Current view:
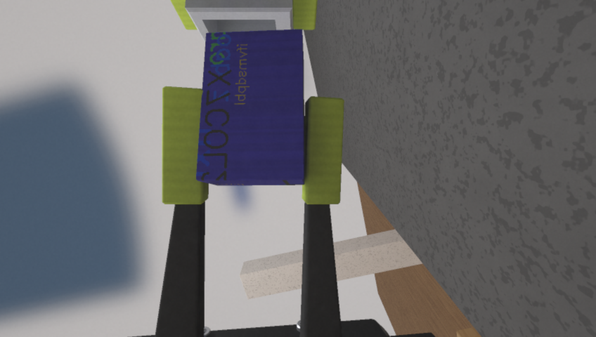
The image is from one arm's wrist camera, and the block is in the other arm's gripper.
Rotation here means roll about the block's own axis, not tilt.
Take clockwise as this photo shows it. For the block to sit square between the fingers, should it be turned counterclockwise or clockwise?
Clockwise

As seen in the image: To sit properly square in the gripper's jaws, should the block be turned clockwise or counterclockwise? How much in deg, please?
Clockwise, 11°
